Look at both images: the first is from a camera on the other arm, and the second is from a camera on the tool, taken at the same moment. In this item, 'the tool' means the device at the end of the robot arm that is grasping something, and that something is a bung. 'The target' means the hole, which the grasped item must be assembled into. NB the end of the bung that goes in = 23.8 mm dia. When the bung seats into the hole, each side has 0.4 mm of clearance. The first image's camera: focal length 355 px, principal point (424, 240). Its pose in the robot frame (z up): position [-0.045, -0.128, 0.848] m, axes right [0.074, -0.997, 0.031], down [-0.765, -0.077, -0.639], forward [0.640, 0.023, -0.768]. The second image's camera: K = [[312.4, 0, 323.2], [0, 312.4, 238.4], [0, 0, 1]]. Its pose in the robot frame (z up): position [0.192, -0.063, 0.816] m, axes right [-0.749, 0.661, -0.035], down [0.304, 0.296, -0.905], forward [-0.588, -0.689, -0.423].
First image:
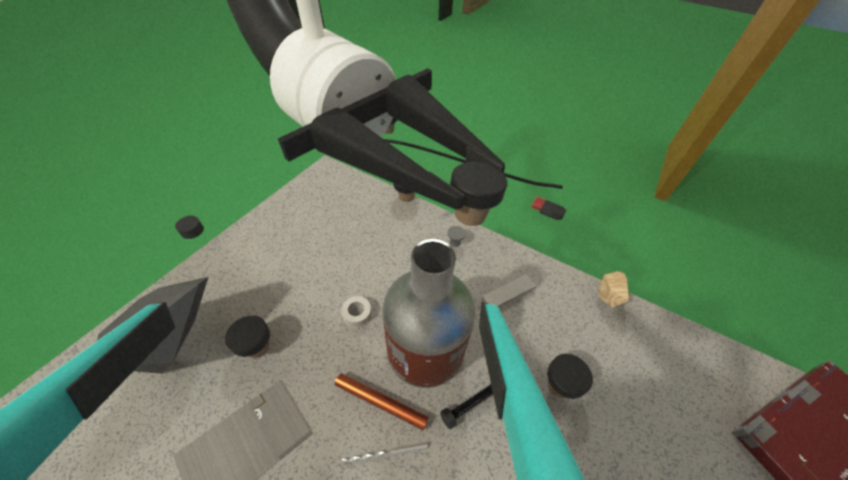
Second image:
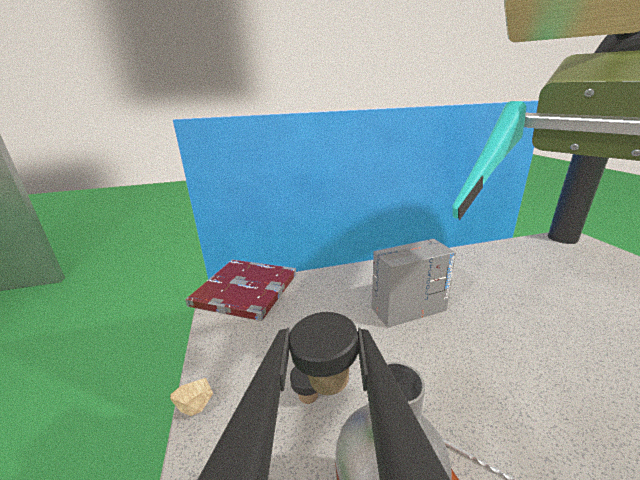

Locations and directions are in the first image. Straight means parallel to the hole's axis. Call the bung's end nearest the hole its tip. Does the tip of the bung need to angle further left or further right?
Further right
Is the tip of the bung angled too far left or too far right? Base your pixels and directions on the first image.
Too far left
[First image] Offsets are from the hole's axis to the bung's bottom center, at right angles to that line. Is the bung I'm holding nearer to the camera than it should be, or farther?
It's farther than it should be.
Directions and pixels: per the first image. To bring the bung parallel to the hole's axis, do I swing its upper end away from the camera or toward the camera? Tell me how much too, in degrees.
toward, 4°
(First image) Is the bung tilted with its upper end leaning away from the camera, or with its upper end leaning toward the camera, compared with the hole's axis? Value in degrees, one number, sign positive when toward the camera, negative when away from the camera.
-4
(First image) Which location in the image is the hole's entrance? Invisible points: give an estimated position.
(433, 256)
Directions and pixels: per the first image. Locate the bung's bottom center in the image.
(470, 215)
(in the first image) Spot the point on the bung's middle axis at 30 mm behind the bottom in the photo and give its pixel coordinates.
(479, 177)
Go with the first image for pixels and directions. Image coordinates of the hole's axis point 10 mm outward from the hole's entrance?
(434, 246)
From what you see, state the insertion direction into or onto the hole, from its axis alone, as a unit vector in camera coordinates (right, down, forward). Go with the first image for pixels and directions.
[-0.03, 0.64, 0.77]
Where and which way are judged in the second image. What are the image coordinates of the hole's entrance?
(398, 381)
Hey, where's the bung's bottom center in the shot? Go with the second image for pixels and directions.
(329, 378)
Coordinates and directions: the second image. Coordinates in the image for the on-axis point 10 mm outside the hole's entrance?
(399, 367)
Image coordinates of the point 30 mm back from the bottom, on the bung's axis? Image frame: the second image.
(322, 333)
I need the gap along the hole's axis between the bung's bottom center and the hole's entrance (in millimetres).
7.7 mm
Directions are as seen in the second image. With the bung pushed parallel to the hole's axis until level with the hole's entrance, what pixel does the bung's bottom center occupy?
(330, 388)
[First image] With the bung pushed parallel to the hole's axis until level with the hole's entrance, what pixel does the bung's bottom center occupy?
(468, 223)
